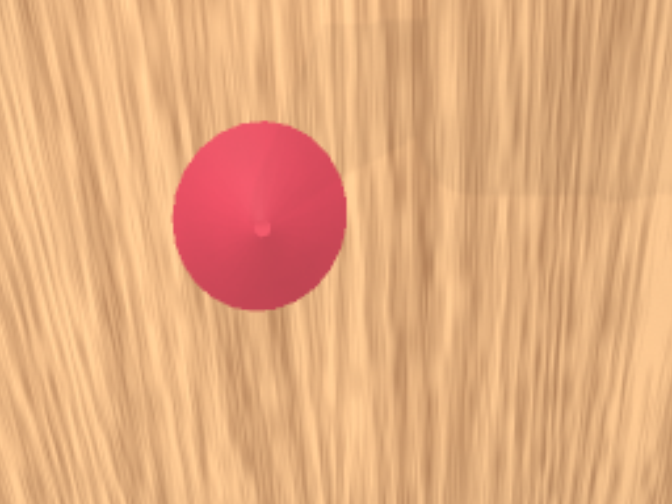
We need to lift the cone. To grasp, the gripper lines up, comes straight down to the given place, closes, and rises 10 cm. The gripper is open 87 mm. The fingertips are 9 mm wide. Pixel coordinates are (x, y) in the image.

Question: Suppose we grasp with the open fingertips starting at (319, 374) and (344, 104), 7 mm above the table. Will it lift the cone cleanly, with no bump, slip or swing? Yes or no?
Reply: No
